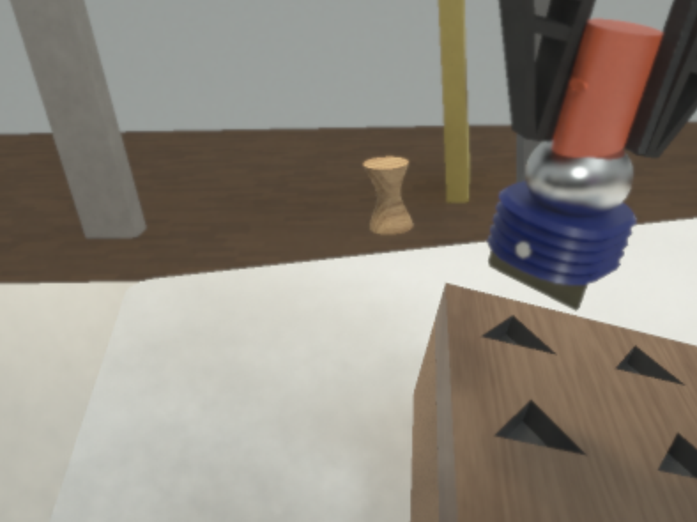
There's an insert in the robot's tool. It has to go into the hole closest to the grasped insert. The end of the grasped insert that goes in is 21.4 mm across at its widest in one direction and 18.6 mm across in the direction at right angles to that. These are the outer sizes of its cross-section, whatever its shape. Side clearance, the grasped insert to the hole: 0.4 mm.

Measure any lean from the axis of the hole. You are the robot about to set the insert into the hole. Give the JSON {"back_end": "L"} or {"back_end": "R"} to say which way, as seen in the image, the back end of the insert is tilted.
{"back_end": "L"}
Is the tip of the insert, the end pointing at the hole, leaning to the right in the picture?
Yes
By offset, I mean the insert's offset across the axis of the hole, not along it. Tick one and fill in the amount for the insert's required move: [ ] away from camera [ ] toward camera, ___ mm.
Away from camera, 5 mm
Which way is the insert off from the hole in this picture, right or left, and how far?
Left, 10 mm
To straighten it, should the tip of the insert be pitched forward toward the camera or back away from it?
The tip should be pitched forward toward the camera.
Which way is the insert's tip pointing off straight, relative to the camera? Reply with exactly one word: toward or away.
away
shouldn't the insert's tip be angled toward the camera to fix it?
yes
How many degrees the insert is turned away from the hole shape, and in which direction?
36.2° clockwise
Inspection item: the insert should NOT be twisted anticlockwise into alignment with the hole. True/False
False
